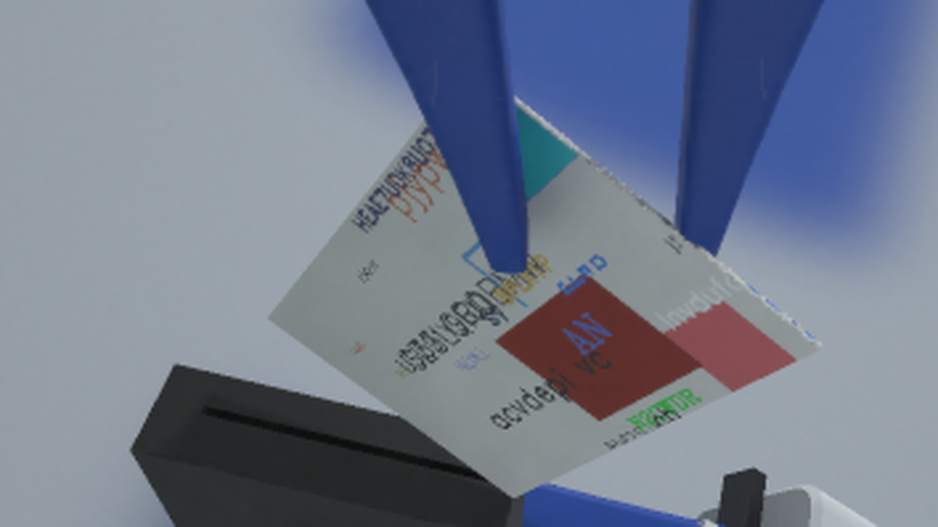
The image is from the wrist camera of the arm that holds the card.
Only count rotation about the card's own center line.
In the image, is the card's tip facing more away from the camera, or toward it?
away

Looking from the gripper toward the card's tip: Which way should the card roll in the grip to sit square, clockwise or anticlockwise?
anticlockwise

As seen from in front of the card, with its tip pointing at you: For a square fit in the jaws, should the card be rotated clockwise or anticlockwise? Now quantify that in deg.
29° clockwise
